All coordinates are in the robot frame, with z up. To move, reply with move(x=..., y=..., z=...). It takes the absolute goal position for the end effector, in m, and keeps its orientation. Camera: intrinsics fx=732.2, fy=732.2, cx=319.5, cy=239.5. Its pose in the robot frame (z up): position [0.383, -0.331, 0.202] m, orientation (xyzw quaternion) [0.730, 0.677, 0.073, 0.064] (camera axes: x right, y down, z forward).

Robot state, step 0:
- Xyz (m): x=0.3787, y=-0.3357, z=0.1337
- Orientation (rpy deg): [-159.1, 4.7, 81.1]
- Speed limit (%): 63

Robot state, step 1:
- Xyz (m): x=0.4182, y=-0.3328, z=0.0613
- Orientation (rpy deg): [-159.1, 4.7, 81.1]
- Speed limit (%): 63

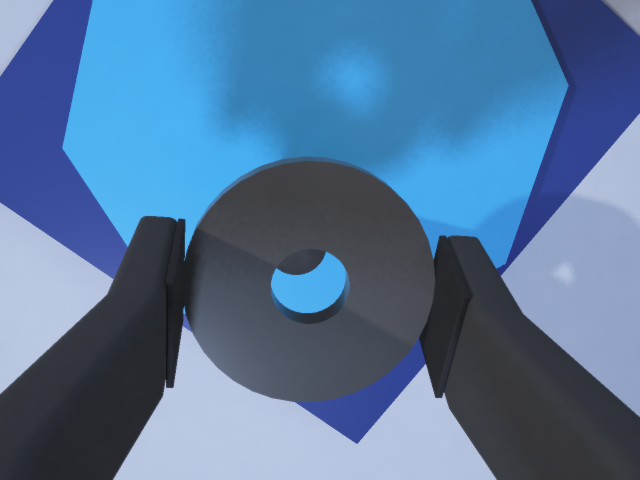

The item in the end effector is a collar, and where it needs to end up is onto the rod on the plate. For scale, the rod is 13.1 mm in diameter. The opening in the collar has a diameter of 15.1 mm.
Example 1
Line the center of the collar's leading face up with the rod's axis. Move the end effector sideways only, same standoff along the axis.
move(x=0.4153, y=-0.3339, z=0.0616)

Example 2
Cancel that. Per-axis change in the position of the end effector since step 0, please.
x=0.0395, y=0.0029, z=-0.0724

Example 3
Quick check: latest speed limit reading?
63%
